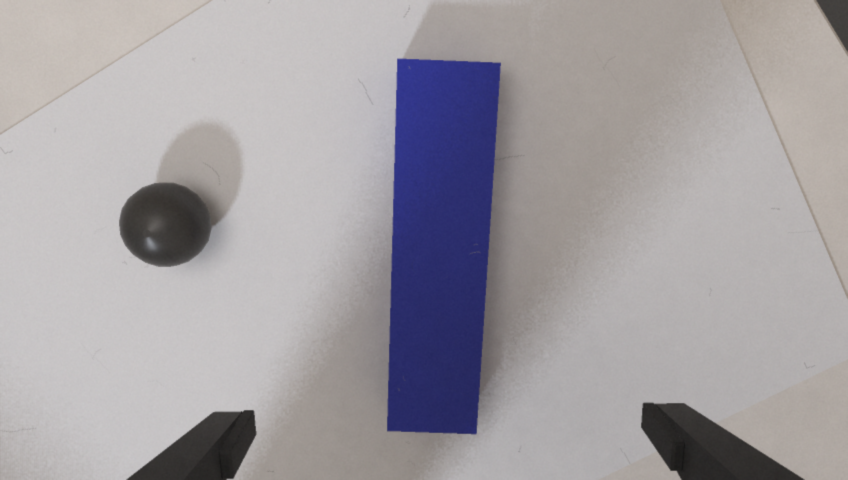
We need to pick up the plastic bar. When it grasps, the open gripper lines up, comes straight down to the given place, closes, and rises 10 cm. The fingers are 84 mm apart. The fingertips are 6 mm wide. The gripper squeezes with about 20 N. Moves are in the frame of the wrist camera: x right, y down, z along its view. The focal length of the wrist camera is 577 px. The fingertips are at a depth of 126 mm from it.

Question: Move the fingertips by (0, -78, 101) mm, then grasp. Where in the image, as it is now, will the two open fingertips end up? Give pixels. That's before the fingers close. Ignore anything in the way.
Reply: (331, 142) and (545, 138)

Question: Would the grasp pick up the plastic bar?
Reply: Yes.
